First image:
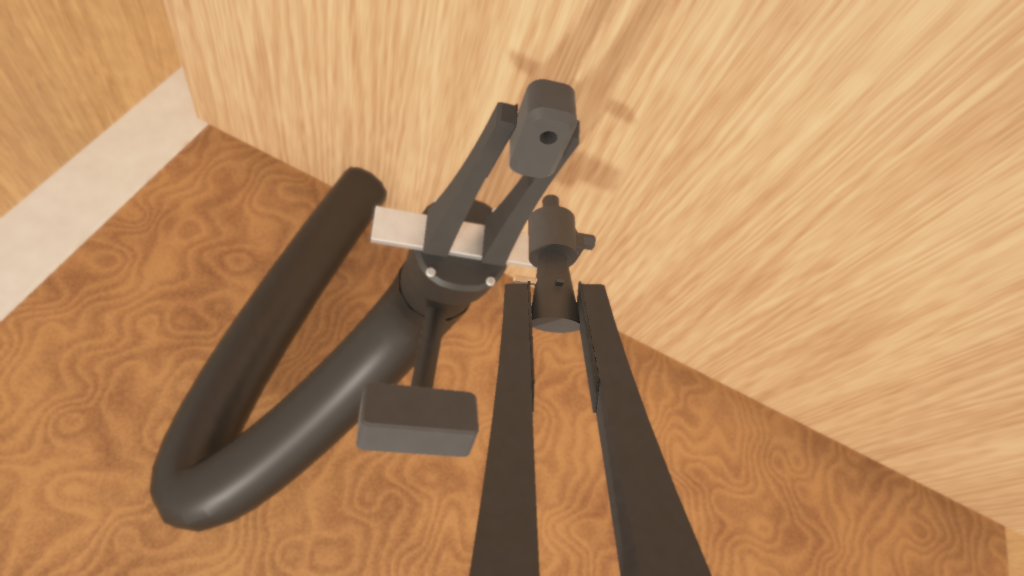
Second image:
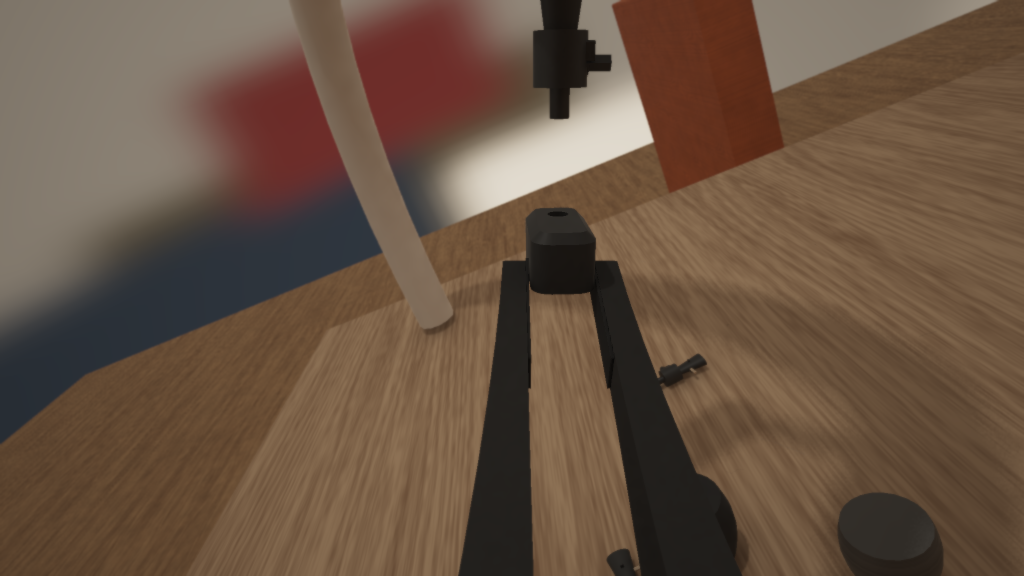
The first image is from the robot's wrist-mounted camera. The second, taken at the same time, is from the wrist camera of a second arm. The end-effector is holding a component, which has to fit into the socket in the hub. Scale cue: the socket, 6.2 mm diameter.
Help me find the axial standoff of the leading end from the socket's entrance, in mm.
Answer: 26.6
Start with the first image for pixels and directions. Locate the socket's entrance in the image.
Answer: (548, 137)
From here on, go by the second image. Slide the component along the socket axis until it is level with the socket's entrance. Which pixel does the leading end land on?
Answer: (557, 214)
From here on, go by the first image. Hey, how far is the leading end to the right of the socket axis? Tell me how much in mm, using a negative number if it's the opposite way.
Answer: 0.0
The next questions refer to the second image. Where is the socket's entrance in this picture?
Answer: (557, 214)
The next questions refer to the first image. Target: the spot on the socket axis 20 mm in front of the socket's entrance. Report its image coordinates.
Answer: (550, 183)
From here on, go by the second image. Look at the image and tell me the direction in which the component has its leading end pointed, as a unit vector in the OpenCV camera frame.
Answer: [0.01, 0.94, 0.35]
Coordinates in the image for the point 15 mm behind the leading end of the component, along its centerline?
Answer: (560, 59)
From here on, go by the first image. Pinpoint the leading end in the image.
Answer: (550, 199)
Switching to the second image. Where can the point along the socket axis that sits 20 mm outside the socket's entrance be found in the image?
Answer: (558, 143)
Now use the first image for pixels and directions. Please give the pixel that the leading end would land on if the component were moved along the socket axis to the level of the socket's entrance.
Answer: (548, 137)
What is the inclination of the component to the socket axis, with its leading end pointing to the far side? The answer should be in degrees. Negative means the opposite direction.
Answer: 0
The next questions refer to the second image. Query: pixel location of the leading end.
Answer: (559, 118)
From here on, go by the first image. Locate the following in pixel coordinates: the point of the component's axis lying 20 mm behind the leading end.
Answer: (552, 252)
